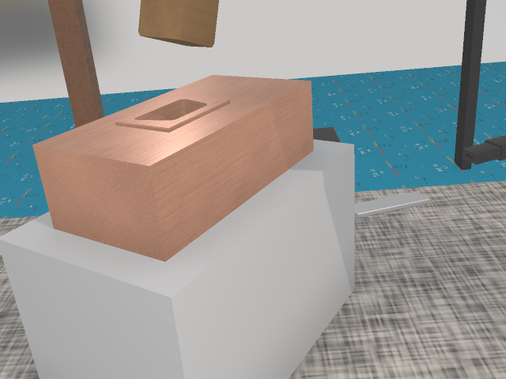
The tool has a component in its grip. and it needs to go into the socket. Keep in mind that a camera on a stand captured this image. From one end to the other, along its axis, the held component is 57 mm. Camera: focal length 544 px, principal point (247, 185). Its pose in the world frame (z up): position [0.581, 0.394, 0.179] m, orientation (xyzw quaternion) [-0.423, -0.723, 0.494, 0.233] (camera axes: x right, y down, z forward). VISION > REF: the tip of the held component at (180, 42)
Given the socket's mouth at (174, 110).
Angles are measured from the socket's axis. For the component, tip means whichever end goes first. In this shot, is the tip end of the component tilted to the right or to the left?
It's tilted to the left.
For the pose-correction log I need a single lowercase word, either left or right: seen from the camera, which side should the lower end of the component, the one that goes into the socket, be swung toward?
right
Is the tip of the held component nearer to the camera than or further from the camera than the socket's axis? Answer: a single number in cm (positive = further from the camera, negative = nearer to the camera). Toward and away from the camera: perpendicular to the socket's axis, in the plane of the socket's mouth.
0.05
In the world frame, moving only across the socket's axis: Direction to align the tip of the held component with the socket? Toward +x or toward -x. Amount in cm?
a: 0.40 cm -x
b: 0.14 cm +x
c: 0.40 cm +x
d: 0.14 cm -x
c
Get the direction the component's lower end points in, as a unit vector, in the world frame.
[0.31, -0.04, -0.95]
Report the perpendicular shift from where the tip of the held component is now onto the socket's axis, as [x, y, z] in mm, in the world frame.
[4.0, -3.9, 0.0]
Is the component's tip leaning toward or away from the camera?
It's leaning toward the camera.
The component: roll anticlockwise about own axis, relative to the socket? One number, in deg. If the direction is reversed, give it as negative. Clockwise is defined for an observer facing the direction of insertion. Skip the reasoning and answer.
-1
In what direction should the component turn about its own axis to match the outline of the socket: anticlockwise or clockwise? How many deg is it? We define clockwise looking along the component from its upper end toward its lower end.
1° anticlockwise
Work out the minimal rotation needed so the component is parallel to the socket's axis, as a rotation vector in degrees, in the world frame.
[2, 18, 0]
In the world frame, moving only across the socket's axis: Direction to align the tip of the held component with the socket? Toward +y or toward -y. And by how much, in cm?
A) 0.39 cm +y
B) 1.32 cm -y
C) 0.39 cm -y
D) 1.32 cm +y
C
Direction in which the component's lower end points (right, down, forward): [-0.12, 0.98, 0.17]
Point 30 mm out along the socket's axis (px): (164, 33)
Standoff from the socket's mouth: 2.61 cm
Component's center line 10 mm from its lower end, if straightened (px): (176, 15)
